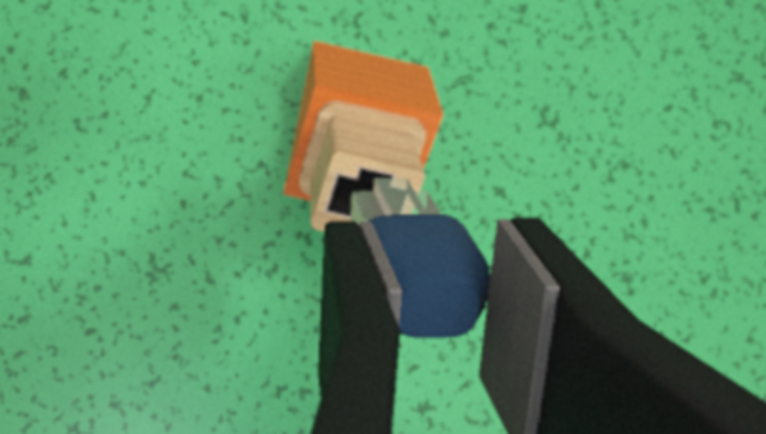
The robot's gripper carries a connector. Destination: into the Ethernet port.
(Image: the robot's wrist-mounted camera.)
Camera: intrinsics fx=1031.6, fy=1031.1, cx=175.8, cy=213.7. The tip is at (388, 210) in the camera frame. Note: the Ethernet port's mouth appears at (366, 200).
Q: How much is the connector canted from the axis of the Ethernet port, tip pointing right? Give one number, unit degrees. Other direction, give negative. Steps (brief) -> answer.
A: Tip at (388, 210)
30 mm back along its center line: (434, 303)
If it were straight, that would be at (406, 321)
The difference has a component of 29.8 px right
At about 7.88 px/mm, that's 29.8 / 7.88 = 3.8 mm
Its tail end leans asin(3.8 / 30) = 7° that way, so its tip points left
Final answer: -7
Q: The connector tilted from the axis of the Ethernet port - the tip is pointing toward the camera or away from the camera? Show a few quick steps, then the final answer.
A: Tip at (388, 210)
30 mm back along its center line: (434, 303)
If it were straight, that would be at (406, 321)
The difference has a component of 12.7 px toward the camera
At about 6.35 px/mm, that's 12.7 / 6.35 = 2.0 mm
Its tail end leans asin(2.0 / 30) = 4° that way, so its tip points away from the camera
Final answer: Away
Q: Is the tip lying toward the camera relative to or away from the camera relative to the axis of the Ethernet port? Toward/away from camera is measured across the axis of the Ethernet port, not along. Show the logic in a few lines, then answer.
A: Tip at (388, 210), Ethernet port at (366, 200)
Gap along the axis ≈ 16.1 mm
Pushed straight in, it lands at (380, 164)
Its miss has a component of 34.2 px toward the camera
Scale that way ≈ 5.17 px/mm
Offset = 34.2 / 5.17 = 6.6 mm
Final answer: Toward
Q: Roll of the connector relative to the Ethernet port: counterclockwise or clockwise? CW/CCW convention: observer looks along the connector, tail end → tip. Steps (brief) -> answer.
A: Across its tip, its midline runs from (350, 210) to (425, 209)
Matched to the Ethernet port, that would run from (352, 203) to (423, 217)
So it's rolled about 13° counterclockwise
Final answer: Counterclockwise
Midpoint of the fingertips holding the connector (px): (426, 300)
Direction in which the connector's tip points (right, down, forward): [-0.01, -0.41, 0.91]
